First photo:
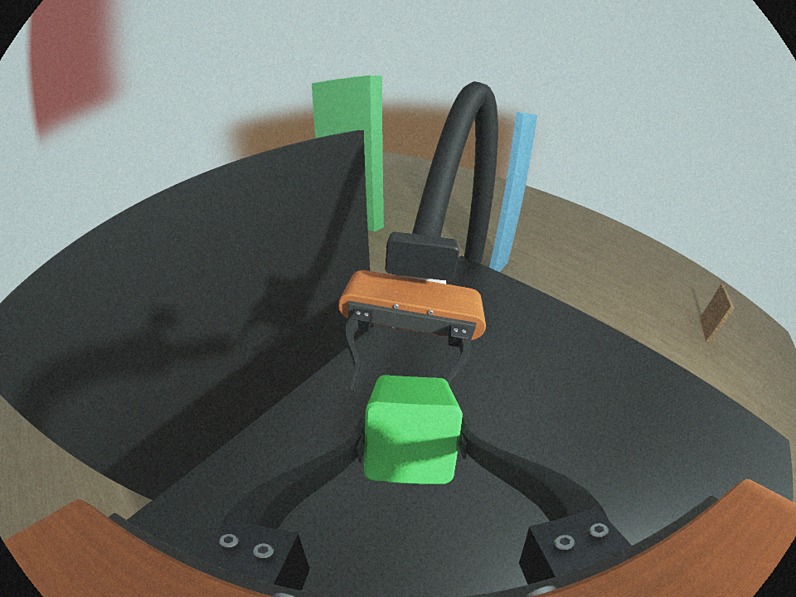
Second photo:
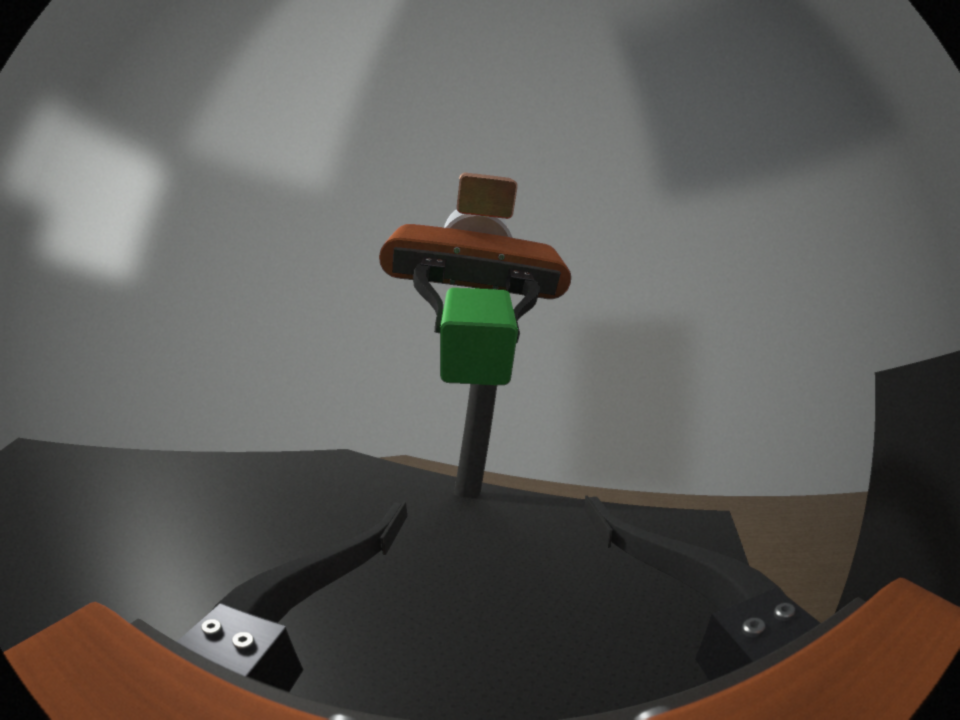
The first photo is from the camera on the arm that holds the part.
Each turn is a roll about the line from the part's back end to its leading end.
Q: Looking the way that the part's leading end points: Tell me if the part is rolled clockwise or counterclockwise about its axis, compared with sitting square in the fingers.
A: Clockwise
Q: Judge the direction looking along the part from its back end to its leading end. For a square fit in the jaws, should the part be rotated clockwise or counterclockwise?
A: Counterclockwise
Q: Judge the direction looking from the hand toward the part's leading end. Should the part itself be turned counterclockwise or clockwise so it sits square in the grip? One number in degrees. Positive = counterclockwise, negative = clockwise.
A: 5
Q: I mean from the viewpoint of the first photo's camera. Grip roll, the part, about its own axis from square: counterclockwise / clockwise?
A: Clockwise
